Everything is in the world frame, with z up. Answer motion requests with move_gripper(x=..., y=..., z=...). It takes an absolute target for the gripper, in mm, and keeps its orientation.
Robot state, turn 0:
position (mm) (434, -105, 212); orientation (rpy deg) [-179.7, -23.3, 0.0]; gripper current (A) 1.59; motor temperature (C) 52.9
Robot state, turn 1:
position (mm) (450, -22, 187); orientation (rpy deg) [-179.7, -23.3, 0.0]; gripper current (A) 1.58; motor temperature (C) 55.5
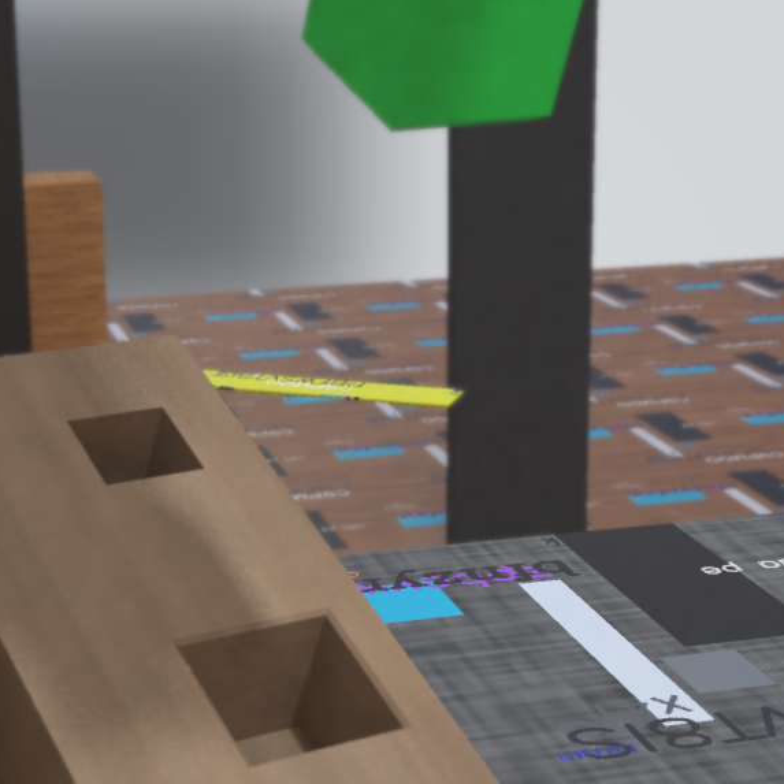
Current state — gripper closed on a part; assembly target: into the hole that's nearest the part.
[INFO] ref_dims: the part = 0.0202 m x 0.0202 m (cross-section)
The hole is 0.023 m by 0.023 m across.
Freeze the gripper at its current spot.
move_gripper(x=450, y=-22, z=187)
